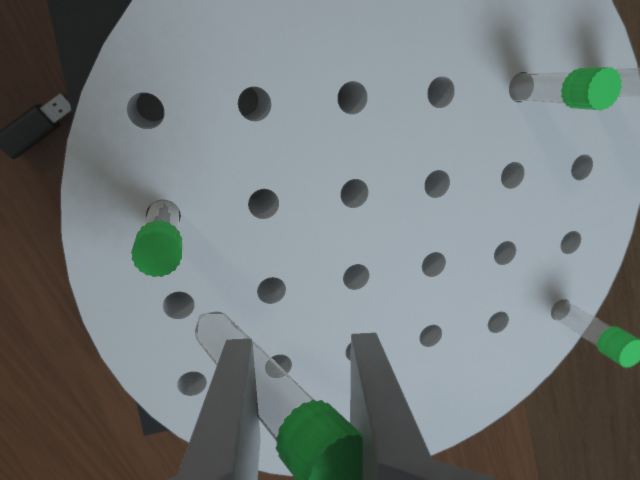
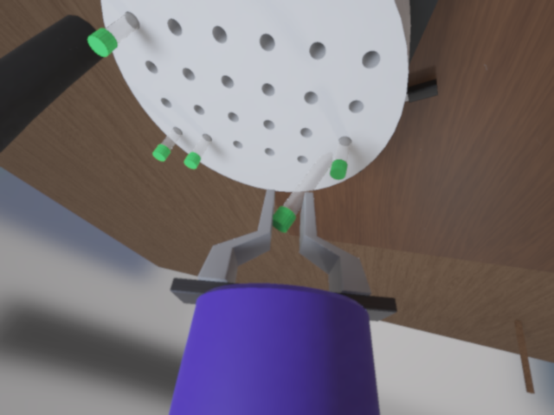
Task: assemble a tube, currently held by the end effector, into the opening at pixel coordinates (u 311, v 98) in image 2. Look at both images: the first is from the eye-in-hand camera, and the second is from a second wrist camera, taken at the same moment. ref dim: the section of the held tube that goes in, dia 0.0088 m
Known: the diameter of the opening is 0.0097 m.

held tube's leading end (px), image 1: (202, 317)
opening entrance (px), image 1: (271, 290)
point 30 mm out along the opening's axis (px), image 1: (290, 336)
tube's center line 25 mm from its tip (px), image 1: (242, 361)
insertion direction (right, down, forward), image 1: [-0.27, -0.32, 0.91]
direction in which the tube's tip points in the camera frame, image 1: [-0.53, -0.22, 0.82]
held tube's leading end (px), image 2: (331, 153)
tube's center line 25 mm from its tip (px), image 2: (311, 180)
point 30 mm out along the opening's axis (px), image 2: (299, 127)
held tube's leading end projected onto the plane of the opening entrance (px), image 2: (339, 119)
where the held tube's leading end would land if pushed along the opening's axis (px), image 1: (199, 267)
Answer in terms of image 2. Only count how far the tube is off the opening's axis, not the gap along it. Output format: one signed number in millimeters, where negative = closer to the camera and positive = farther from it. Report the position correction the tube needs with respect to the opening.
-10
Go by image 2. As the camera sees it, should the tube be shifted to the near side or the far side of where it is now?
the near side
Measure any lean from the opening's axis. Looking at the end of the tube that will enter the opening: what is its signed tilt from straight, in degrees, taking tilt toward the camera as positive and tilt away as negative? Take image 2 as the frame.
4.5°
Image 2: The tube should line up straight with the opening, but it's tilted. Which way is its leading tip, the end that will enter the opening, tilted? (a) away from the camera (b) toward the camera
b
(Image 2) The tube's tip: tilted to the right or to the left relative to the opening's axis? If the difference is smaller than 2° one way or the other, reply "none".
right
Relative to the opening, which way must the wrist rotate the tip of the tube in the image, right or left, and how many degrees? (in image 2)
Left, 16.6 degrees
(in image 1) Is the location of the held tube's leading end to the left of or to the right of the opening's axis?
left
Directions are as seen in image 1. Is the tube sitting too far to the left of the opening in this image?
Yes
